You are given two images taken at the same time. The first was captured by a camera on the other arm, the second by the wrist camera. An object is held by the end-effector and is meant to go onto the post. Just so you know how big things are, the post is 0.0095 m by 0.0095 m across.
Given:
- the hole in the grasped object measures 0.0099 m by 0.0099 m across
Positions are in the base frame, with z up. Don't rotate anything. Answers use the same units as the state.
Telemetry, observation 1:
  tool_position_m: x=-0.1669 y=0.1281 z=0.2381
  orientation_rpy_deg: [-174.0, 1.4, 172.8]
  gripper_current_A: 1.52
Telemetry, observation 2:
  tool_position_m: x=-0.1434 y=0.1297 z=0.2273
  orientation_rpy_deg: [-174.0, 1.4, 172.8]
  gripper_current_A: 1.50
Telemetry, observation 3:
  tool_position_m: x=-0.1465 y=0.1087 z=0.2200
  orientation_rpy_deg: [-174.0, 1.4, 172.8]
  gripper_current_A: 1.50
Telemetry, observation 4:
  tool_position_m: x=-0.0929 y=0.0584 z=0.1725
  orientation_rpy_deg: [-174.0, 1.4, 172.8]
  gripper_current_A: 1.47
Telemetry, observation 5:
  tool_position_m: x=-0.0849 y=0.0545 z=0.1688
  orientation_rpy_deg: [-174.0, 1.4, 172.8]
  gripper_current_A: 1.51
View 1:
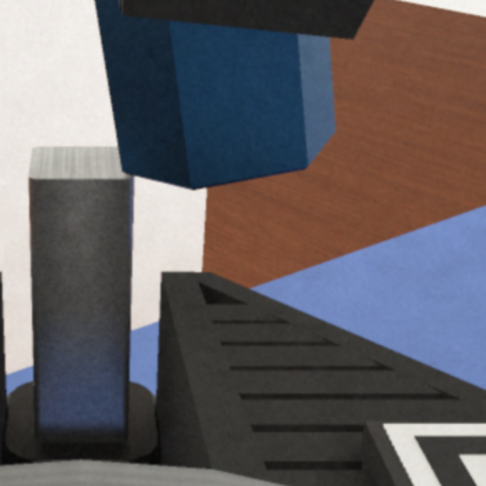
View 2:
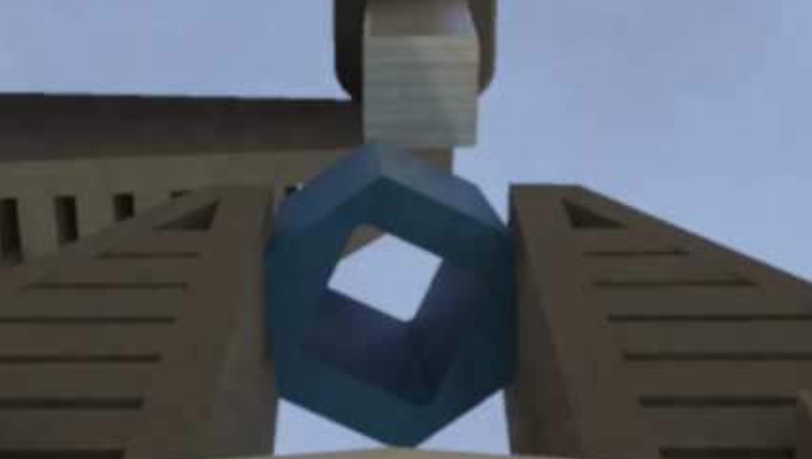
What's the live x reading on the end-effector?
-0.0849 m
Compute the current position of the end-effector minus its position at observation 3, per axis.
x=0.0616 y=-0.0542 z=-0.0512
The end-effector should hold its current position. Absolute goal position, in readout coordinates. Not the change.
x=-0.0849 y=0.0545 z=0.1688
